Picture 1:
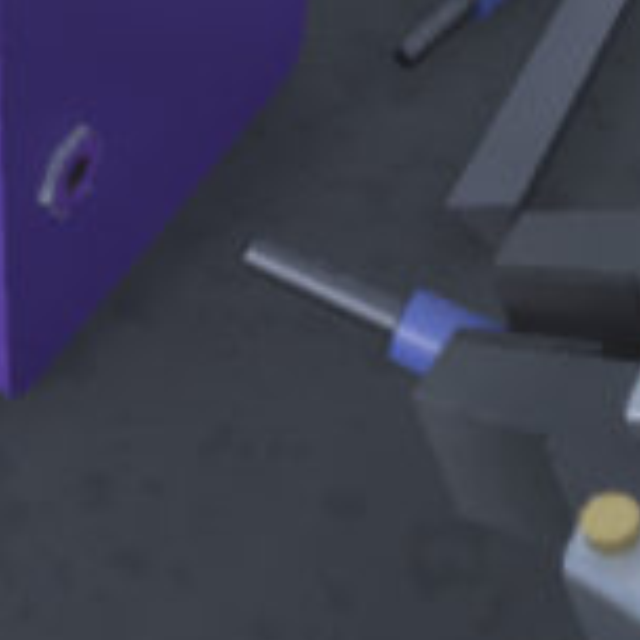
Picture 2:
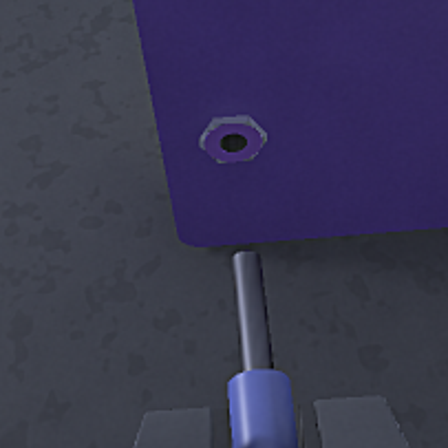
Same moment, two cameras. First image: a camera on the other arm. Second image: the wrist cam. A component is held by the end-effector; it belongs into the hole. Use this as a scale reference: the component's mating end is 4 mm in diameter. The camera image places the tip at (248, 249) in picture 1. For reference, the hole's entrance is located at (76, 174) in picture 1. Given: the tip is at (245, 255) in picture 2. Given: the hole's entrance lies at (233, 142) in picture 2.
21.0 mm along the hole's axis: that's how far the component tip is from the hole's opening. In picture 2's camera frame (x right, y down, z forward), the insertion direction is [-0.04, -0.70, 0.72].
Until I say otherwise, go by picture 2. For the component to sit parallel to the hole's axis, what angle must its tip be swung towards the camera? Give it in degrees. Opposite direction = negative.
0
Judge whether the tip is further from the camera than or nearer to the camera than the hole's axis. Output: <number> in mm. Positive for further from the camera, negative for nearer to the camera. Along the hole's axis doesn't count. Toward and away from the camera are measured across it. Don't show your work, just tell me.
-0.7
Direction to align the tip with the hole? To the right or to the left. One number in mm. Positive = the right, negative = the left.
-0.5
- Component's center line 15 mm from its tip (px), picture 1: (379, 311)
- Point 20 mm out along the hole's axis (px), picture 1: (237, 252)
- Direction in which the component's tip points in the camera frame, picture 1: [-0.87, -0.34, 0.36]
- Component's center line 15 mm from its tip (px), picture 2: (256, 359)
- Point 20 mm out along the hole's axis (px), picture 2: (242, 252)
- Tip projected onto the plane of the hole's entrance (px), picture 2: (236, 139)
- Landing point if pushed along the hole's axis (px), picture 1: (79, 167)
